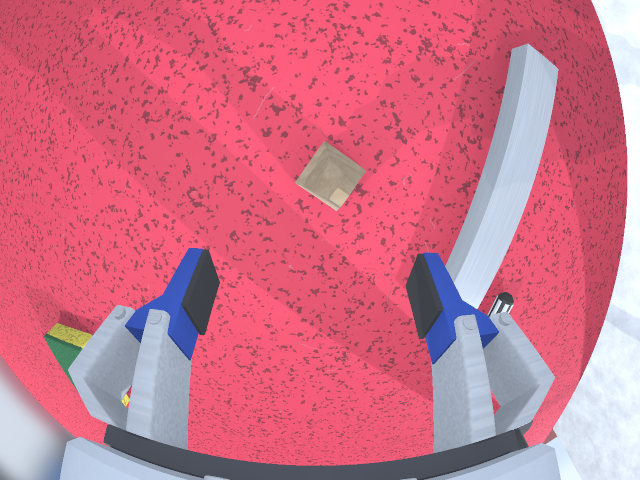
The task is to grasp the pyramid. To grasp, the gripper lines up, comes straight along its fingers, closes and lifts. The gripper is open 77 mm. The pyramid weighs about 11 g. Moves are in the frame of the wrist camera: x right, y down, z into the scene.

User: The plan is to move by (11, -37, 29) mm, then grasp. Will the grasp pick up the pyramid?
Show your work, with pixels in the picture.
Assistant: Open fingertips: (258, 185) and (411, 190)
Their height above the table: 18 mm
Way in: clear.
The fingers overlap it by 32 mm from their tips.
Width at the pads: 27 mm
Once gripped, the pads press on it about 15° from head-on.
Weight: about 11 g
Center of mass: (332, 180)
The pads can hold that.
Answer: Yes
